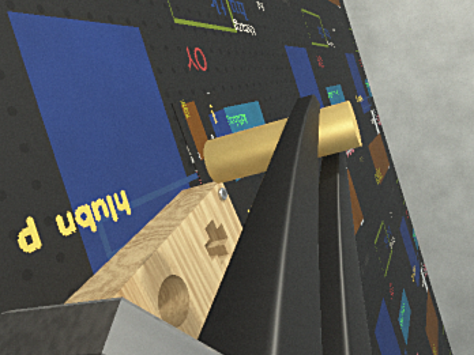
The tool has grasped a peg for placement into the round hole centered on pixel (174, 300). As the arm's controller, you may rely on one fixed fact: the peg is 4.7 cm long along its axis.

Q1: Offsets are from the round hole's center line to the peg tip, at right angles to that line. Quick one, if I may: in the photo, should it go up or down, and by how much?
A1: Down, 42.5 mm
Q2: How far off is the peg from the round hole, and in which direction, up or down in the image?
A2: 42.5 mm up
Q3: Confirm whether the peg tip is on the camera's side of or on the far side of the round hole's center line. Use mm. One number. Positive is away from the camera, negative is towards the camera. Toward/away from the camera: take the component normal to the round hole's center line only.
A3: -18.7
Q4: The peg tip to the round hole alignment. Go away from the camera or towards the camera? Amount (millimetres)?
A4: away, 18.7 mm
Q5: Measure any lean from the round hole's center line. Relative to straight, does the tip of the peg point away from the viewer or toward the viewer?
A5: toward
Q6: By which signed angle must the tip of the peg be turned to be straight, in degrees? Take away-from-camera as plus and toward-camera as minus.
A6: +7°
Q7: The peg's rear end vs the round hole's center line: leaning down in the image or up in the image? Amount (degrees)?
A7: 0 deg
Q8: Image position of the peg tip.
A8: (214, 161)
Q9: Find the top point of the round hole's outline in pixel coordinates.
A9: (170, 275)
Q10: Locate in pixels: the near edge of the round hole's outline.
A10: (158, 307)
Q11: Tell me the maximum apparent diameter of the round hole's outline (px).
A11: 53 px
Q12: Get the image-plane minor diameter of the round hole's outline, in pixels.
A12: 32 px
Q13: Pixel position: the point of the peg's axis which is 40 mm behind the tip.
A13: (333, 129)
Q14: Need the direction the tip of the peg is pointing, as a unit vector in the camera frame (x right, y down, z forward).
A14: [-0.95, 0.27, 0.18]
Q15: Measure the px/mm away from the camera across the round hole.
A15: 1.8
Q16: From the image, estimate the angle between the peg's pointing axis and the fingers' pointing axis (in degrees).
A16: 98 deg
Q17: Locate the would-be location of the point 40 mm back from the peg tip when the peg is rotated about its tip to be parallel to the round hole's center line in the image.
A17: (329, 127)
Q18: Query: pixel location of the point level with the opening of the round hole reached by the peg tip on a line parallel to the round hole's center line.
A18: (120, 189)
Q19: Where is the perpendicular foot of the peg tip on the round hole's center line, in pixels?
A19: (266, 283)
